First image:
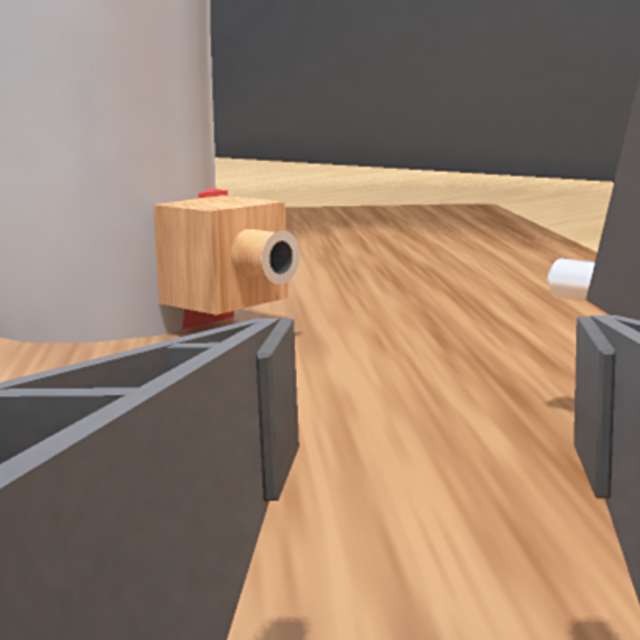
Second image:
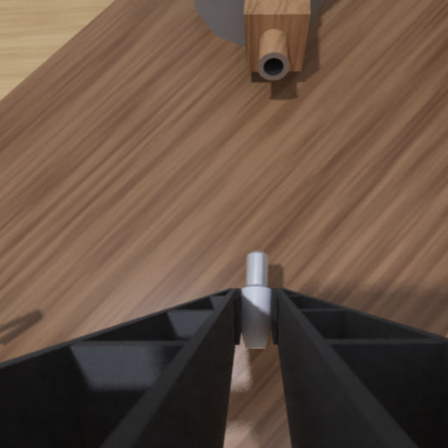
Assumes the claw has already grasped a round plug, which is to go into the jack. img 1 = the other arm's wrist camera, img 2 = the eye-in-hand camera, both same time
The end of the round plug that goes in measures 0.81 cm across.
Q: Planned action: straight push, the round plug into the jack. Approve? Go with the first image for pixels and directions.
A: No. Move the round plug 3.9 mm down in the image and 7.9 mm away from the camera. Then guide it straight in.
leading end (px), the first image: (554, 277)
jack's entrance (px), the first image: (281, 257)
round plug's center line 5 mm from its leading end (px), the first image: (575, 280)
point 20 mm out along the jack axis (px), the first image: (339, 265)
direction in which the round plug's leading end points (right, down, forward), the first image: [-0.78, -0.16, 0.60]
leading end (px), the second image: (257, 253)
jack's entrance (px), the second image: (273, 66)
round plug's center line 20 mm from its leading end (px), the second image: (256, 306)
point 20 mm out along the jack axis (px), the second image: (273, 108)
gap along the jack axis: 85.4 mm
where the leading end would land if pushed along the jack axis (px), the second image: (257, 55)
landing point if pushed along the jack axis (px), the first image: (260, 239)
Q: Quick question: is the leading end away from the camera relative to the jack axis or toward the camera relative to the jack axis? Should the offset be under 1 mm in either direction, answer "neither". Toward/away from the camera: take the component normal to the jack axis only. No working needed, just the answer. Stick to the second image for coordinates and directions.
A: toward
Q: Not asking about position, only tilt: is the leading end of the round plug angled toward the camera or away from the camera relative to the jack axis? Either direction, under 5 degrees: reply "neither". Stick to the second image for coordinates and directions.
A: neither
